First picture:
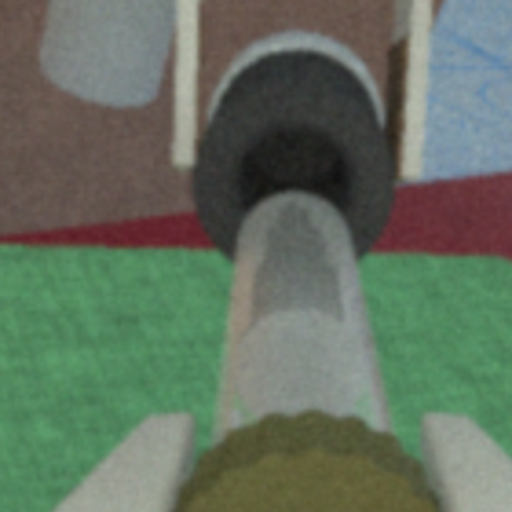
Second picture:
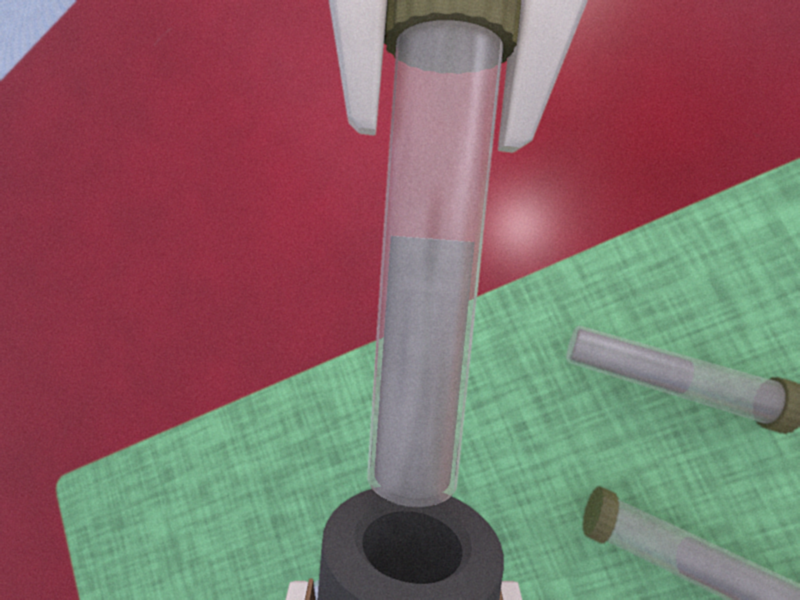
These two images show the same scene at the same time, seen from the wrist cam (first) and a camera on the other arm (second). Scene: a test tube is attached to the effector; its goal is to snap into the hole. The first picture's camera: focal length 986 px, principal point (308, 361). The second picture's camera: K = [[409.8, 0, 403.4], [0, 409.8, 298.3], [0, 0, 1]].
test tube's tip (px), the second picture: (411, 480)
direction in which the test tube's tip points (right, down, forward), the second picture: [-0.08, 0.99, 0.15]
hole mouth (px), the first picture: (293, 188)
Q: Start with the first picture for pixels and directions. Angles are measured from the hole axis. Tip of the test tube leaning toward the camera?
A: No
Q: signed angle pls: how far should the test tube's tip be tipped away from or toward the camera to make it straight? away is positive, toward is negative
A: -2°
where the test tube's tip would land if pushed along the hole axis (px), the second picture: (408, 509)
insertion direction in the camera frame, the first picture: [0.00, -0.42, 0.91]
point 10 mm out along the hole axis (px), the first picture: (292, 202)
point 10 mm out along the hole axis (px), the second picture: (417, 494)
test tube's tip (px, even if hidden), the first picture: (294, 246)
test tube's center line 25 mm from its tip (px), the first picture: (296, 289)
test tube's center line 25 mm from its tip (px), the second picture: (420, 383)
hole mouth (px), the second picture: (413, 536)
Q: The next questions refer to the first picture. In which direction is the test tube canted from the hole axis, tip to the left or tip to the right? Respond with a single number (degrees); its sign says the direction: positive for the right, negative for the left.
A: -1
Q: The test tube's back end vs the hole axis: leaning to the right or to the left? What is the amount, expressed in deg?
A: right, 1 deg
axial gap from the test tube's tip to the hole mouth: 7.5 mm
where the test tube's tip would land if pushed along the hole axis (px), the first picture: (294, 234)
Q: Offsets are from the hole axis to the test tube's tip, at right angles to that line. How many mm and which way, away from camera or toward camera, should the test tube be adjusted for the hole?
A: 9.5 mm toward the camera.
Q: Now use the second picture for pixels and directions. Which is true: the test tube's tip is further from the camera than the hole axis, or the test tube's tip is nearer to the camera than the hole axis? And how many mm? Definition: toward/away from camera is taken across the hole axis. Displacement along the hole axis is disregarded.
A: further, 9.3 mm
